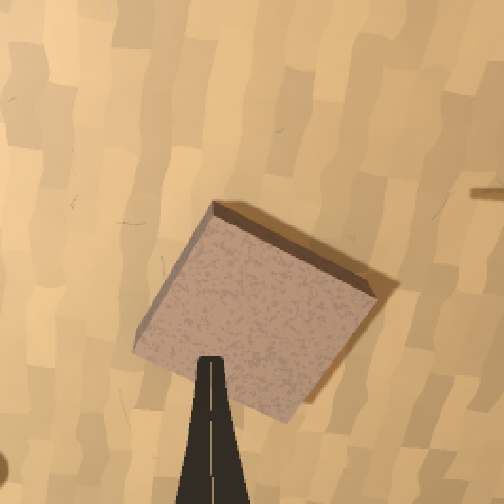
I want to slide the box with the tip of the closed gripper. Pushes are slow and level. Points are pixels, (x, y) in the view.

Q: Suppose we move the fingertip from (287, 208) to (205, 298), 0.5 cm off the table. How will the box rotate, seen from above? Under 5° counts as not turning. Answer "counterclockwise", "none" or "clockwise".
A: counterclockwise
